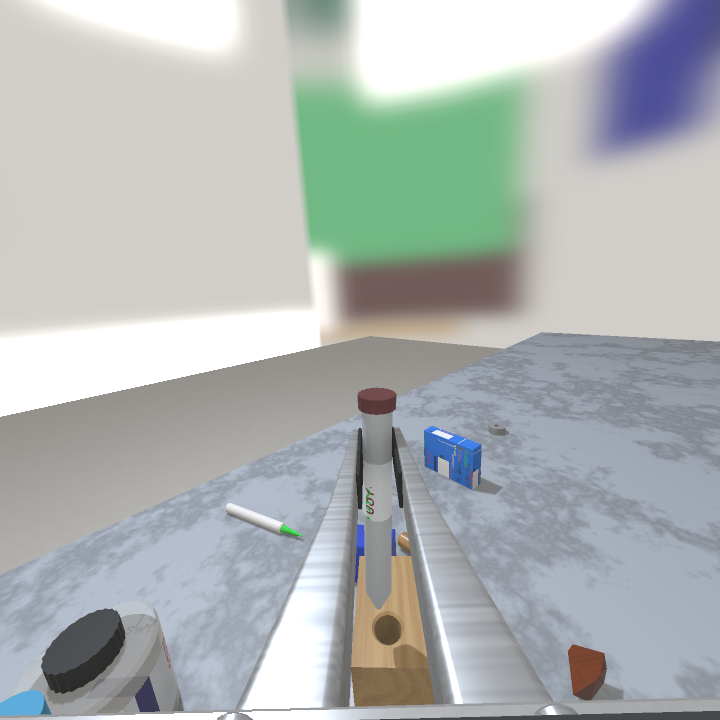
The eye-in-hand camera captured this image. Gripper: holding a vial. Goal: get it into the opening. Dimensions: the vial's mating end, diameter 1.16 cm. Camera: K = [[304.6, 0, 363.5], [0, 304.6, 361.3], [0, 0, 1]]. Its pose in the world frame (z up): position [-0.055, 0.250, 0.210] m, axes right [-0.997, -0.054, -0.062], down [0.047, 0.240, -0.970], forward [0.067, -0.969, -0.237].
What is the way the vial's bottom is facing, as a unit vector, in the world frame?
[0.04, 0.01, -1.00]
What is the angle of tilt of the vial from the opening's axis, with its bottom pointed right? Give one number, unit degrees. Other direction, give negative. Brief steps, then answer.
Bottom at [378, 606]
50 mm back along its center line: [377, 512]
If it were straight, that would be at [372, 512]
The difference has a component of 5.4 px right
At about 2.4 px/mm, that's 5.4 / 2.4 = 2.3 mm
Its back end leans asin(2.3 / 50) = 3° that way, so its bottom points left
=> -3
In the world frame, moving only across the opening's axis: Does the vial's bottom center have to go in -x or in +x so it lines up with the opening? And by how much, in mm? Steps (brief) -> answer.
Move right ≈ 3.7 mm, along [-1.00, -0.06, 0.00]
Move away from the camera ≈ 3.9 mm, along [0.06, -1.00, 0.00]
x: 3.7 × -1.0 + 3.9 × 0.06 = -3.5 mm
=> 3.5 mm -x
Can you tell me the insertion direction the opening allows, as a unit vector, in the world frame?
[0.00, 0.00, -1.00]
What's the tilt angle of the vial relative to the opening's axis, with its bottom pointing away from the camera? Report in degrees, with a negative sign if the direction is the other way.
0
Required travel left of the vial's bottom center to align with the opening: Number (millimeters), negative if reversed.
-3.7
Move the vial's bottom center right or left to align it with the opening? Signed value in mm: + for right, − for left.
3.7
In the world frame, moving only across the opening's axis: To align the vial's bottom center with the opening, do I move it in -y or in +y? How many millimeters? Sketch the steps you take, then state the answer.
Move right ≈ 3.7 mm, along [-1.00, -0.06, 0.00]
Move away from the camera ≈ 3.9 mm, along [0.06, -1.00, 0.00]
y: 3.7 × -0.06 + 3.9 × -1.0 = -4.1 mm
=> 4.1 mm -y
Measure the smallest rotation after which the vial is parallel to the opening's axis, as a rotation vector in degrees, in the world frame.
[0, 3, 0]
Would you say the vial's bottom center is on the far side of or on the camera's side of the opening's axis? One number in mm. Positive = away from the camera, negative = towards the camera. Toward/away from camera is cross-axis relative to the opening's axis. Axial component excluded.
-3.9
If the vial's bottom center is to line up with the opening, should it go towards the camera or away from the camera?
away
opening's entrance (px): [387, 627]
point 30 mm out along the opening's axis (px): [384, 577]
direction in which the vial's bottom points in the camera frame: [0.02, 0.97, 0.23]
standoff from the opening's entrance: 18.3 mm
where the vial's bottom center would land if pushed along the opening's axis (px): [380, 636]
